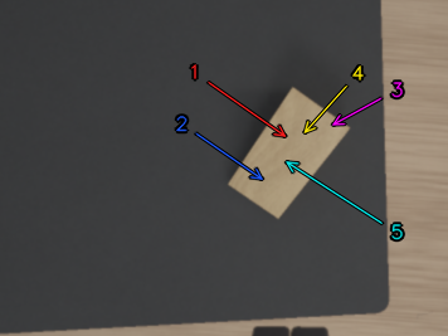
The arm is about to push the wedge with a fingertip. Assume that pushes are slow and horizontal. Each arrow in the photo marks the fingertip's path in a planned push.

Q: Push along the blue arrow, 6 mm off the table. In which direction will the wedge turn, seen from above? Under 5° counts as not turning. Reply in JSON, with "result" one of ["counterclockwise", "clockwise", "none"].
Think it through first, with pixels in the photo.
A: The push goes from [196, 133] to [261, 178].
In the photo, it goes mostly right.
The center of mass is at [294, 143].
The push's line passes below the center of mass.
Pushing right, below the center of mass, turns it counterclockwise.
Answer: {"result": "counterclockwise"}
